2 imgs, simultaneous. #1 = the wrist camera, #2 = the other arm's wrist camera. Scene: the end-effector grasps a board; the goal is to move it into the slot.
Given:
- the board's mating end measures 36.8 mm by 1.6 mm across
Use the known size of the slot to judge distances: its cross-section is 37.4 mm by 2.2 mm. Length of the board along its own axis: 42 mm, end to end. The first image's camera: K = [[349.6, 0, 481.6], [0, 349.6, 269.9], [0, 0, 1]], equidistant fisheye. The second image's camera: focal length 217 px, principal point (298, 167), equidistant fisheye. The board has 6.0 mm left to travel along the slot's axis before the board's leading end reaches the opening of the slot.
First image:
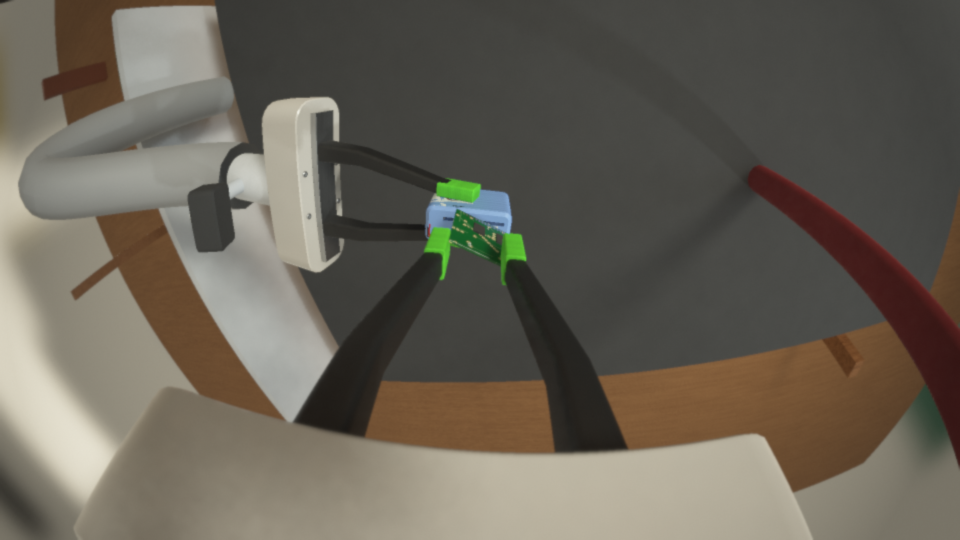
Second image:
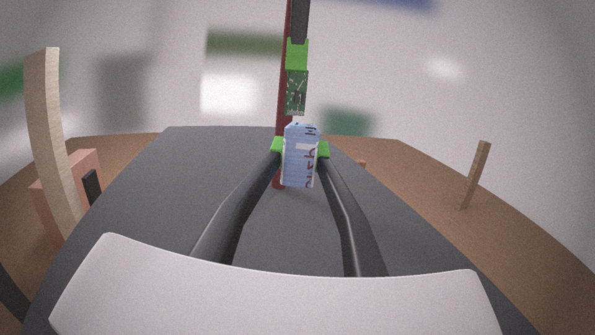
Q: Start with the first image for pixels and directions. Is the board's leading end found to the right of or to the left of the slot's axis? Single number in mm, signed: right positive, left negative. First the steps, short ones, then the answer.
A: Leading end at (484, 223), slot at (473, 221)
Gap along the axis ≈ 6.0 mm
Pushed straight in, it lands at (484, 219)
Its miss has a component of 10.7 px right
Scale that way ≈ 1.66 px/mm
Offset = 10.7 / 1.66 = 6.4 mm
Final answer: 6.4

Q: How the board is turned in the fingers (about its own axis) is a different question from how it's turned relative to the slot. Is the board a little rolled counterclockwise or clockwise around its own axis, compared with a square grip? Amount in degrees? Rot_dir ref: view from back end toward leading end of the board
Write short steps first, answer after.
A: Across its leading end, its midline runs from (456, 209) to (511, 236)
Square in the fingers, that would run from (453, 220) to (515, 225)
So it's rolled about 23° clockwise
Final answer: clockwise, 23°

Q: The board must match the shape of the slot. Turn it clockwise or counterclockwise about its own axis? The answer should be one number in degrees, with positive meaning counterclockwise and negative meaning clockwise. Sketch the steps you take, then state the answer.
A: Across its leading end, its midline runs from (456, 209) to (511, 236)
Matched to the slot, that would run from (453, 219) to (515, 226)
So it's rolled about 22° clockwise
Final answer: 22

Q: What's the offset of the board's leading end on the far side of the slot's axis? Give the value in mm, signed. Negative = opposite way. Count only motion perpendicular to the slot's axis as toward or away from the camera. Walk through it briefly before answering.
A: The first image: leading end at (484, 223), slot at (473, 221)
The second image: leading end at (294, 115), slot at (296, 123)
Let g be the gap along the axis, d the offset away from the first image's camera, and s the offset to the right in the first image
s ≈ 6.4 mm
In the first image it looks 0.1 mm out along the axis: 0.39 g + 0.92 d - 0.04 s = 0.1
In the second image it looks 6.3 mm out along the axis: 1.0 g + 0.06 s = 6.3
Solving: g = 5.9 mm, d = -2.1 mm
Final answer: -2.1
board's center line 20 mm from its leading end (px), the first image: (483, 237)
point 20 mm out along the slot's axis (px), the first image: (472, 235)
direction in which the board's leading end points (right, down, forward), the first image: [0.02, -0.51, 0.86]
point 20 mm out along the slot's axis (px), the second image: (299, 98)
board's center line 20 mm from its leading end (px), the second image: (297, 91)
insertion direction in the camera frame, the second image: [-0.10, 0.96, 0.26]
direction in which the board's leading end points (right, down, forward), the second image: [-0.10, 0.96, 0.26]
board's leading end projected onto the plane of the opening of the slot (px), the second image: (294, 122)
